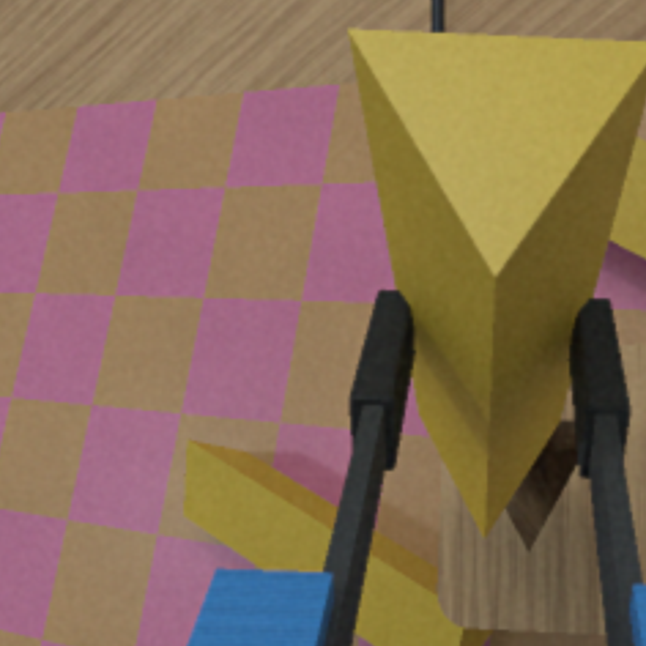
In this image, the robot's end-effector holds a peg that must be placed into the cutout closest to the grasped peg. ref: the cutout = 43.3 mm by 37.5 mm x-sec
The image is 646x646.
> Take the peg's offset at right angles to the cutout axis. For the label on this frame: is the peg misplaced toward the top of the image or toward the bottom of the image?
Bottom

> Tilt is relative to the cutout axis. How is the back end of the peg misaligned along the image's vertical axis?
Tilted up

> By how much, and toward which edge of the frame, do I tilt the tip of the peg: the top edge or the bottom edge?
16° toward the top edge

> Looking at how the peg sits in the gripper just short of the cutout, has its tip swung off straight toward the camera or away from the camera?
Its tip has swung 19° away from the camera.

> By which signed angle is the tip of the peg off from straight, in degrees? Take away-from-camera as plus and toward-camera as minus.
+19°
